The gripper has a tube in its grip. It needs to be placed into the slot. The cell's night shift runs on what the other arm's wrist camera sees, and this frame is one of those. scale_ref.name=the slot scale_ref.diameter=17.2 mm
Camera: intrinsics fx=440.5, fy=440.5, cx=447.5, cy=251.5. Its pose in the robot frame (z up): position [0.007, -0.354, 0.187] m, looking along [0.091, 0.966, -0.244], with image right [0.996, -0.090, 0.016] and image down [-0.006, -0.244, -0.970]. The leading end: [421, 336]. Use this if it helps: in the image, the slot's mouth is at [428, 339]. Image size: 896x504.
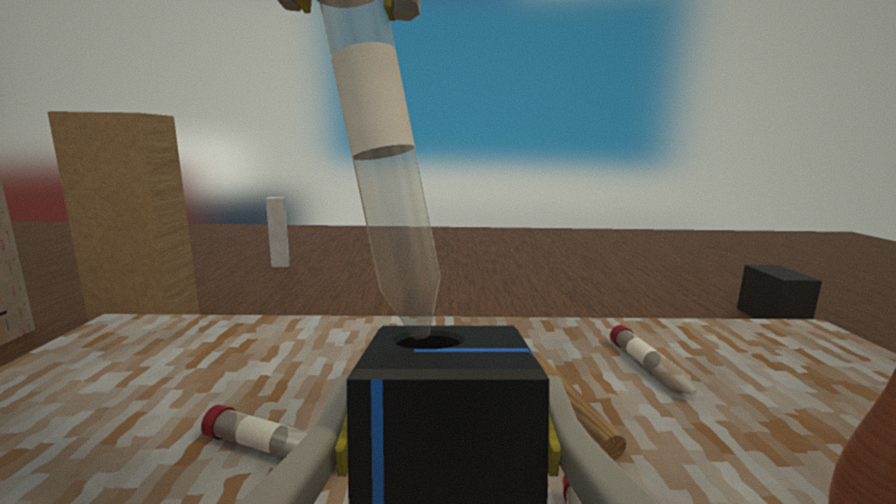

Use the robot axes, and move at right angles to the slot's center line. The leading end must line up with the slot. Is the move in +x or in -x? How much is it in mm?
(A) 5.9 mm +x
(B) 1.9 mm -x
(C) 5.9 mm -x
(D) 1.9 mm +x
D
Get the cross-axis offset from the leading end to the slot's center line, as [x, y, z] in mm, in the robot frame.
[1.9, -0.6, 0.1]
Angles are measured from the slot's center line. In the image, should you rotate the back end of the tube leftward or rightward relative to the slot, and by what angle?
Rightward, 11.2°
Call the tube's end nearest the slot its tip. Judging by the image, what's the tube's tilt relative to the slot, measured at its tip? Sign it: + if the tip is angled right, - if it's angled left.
11.2°
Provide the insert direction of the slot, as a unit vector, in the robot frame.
[0.00, -0.18, -0.98]
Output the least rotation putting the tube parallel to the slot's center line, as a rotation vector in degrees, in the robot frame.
[1, 11, -2]
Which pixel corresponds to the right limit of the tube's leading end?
[429, 335]
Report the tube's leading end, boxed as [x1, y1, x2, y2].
[413, 334, 428, 339]
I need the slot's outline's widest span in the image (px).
63 px
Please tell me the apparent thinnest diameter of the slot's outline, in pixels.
17 px
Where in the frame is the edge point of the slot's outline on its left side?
[396, 339]
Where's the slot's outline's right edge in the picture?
[460, 338]
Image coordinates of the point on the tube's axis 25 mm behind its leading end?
[403, 246]
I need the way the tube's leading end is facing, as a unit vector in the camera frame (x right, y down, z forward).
[0.19, 0.98, 0.07]
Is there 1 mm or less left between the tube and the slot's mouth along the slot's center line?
Yes
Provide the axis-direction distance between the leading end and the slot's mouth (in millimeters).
0.6 mm
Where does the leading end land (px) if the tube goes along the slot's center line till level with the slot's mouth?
[421, 338]
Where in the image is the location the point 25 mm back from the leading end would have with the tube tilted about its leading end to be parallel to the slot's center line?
[421, 245]
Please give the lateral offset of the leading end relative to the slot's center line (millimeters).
2.0 mm
